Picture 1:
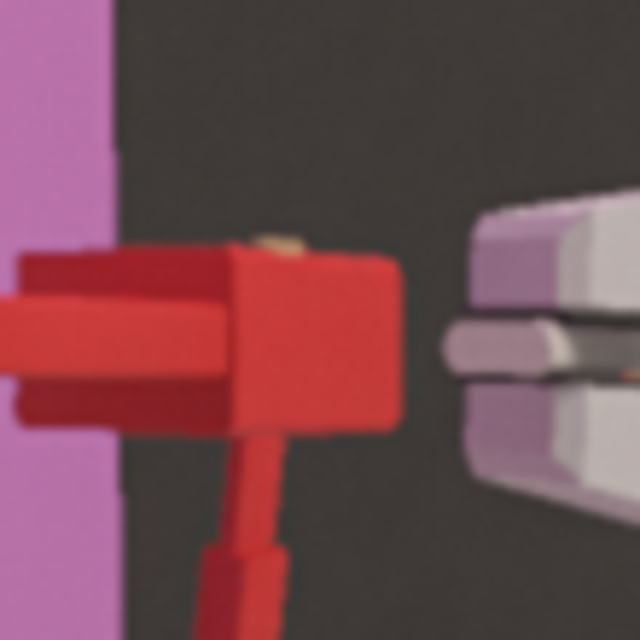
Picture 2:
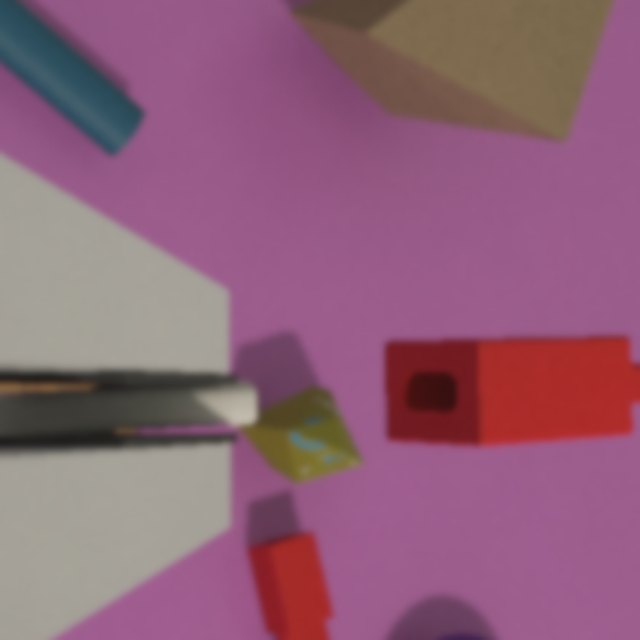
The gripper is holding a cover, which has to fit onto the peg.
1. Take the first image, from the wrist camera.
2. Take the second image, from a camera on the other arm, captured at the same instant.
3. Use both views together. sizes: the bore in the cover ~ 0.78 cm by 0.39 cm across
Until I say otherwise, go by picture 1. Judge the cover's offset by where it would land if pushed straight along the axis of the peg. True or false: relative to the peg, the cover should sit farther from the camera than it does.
False

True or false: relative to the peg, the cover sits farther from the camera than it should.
True

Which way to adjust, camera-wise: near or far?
Near.

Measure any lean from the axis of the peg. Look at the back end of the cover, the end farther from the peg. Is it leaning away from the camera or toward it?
Away

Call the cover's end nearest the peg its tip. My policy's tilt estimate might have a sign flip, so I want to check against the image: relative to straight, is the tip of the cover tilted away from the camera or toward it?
The tip is tilted toward the camera.
